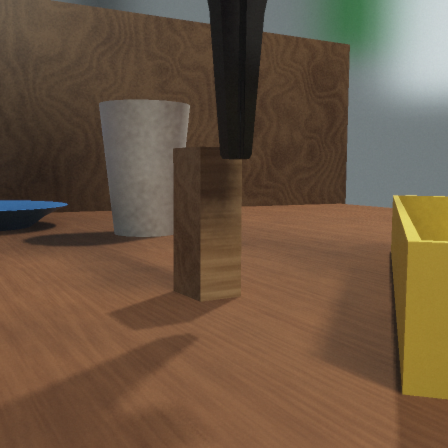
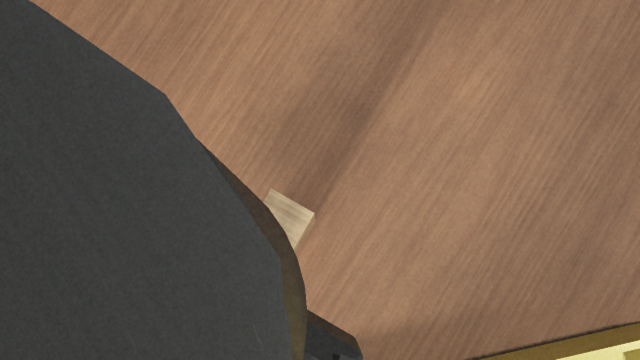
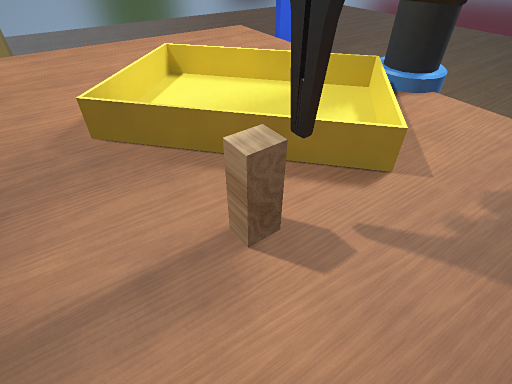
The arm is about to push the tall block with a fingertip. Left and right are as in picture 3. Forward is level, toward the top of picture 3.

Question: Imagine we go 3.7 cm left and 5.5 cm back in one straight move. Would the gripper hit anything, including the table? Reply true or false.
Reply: true
